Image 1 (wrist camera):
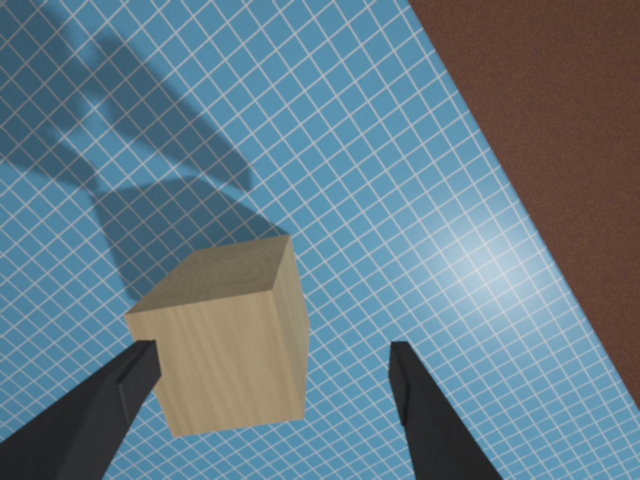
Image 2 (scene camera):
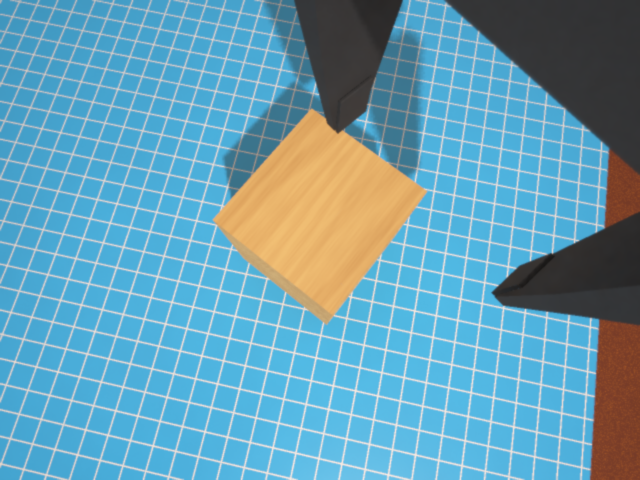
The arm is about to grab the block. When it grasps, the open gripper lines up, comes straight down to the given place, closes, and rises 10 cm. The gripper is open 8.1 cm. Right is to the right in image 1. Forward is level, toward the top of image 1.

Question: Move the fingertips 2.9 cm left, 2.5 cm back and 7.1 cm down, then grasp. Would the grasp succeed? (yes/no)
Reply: yes

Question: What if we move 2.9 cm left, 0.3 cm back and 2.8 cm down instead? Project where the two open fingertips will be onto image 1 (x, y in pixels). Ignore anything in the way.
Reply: [124, 322] and [309, 323]

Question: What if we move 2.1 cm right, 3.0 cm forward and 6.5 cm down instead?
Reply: [250, 227] and [409, 227]

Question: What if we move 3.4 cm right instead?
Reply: [254, 357] and [484, 358]

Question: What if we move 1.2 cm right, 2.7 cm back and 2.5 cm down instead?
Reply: [220, 374] and [401, 375]
